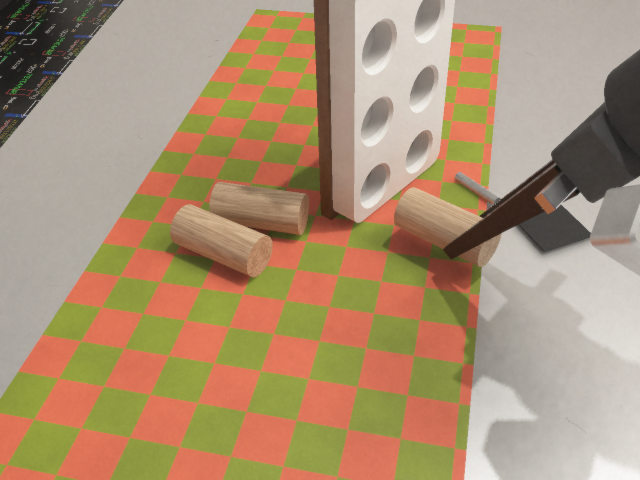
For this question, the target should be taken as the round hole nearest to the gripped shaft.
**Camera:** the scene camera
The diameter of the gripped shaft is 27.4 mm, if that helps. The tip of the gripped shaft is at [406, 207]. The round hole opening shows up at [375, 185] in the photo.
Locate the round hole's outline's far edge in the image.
[384, 190]
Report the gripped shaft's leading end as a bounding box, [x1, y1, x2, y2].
[393, 187, 418, 226]
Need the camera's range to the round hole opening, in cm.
48.3 cm
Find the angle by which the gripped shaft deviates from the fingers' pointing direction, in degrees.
55
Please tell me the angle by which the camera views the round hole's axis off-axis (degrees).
62
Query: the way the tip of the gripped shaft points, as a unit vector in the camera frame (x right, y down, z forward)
[-0.76, -0.41, 0.50]
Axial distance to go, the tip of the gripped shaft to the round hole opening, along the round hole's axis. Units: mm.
28.9 mm
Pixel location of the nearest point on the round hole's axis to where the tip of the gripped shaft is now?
[411, 203]
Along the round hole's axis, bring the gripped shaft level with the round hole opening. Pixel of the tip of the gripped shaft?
[370, 189]
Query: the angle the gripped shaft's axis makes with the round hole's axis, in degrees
1
